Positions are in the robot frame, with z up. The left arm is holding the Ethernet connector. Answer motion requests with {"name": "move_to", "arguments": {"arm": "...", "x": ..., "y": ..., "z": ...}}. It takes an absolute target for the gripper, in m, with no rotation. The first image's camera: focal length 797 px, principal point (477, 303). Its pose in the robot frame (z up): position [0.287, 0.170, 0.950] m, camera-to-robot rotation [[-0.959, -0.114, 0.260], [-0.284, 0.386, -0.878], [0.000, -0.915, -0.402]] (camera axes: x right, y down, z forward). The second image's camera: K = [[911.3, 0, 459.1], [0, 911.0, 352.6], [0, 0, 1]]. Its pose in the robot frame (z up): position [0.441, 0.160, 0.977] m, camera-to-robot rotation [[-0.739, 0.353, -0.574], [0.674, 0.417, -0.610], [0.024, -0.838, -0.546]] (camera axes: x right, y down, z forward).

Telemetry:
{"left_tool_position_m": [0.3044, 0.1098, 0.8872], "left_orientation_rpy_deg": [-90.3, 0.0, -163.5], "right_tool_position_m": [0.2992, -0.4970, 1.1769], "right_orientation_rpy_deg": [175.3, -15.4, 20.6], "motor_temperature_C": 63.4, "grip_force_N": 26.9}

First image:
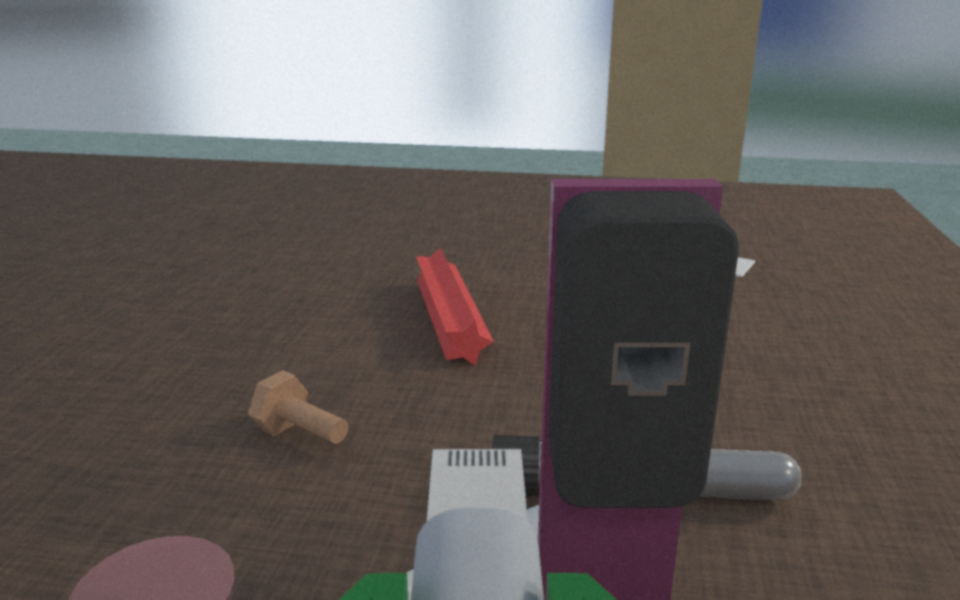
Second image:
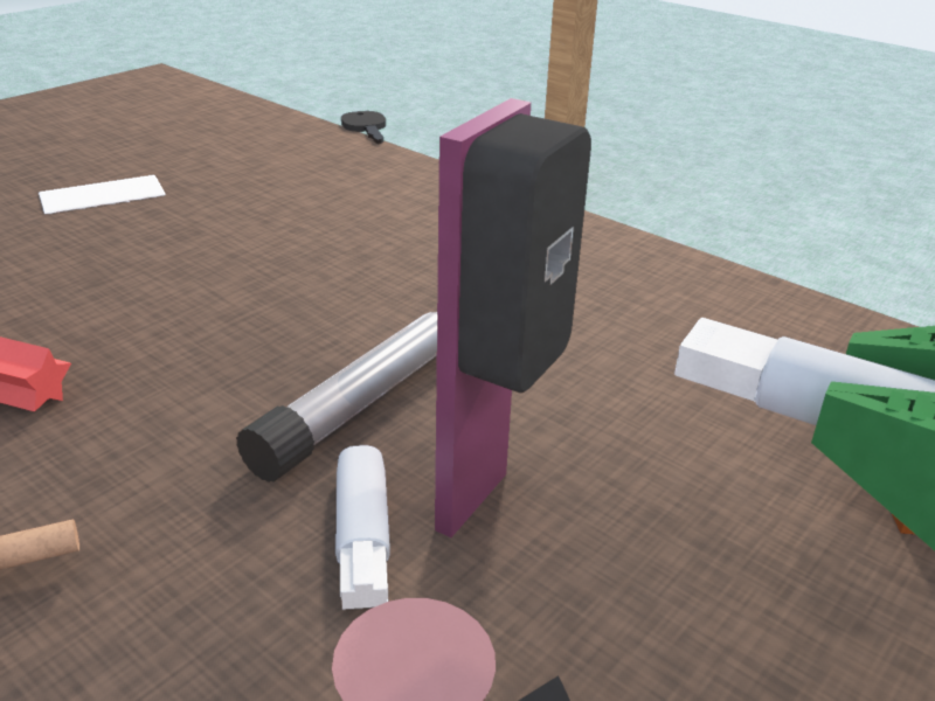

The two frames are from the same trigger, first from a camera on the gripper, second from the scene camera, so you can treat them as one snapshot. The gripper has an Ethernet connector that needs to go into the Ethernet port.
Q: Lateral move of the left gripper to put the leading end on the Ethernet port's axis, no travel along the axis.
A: {"name": "move_to", "arguments": {"arm": "left", "x": 0.2737, "y": 0.1007, "z": 0.8810}}
